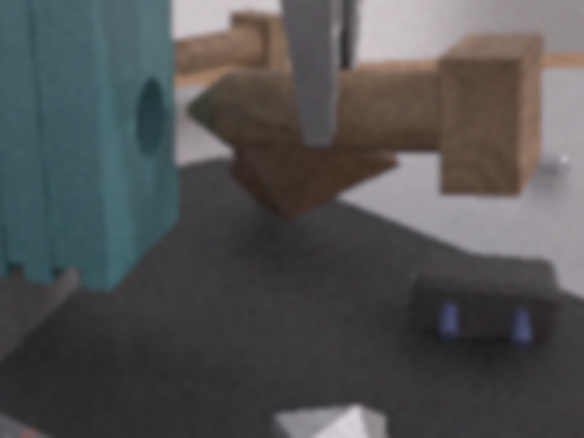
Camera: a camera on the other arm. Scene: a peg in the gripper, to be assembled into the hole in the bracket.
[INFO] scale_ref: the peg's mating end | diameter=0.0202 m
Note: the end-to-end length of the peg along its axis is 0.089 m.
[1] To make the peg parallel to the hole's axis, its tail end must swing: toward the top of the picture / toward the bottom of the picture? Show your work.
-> Tip at [190, 109]
50 mm back along its center line: [371, 111]
If it were straight, that would be at [378, 125]
The difference has a component of 12.9 px toward the top of the picture
At about 4.07 px/mm, that's 12.9 / 4.07 = 3.2 mm
Its tail end leans asin(3.2 / 50) = 4° that way, so its tip points toward the bottom of the picture
Answer: down

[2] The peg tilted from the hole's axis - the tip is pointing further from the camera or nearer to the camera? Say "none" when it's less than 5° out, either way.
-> further
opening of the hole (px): [151, 118]
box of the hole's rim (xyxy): [136, 76, 165, 160]
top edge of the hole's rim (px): [153, 76]
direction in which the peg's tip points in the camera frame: [-0.93, -0.07, 0.35]
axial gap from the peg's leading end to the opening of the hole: 4.8 mm
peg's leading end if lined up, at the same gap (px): [169, 120]
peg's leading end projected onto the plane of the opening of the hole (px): [172, 108]
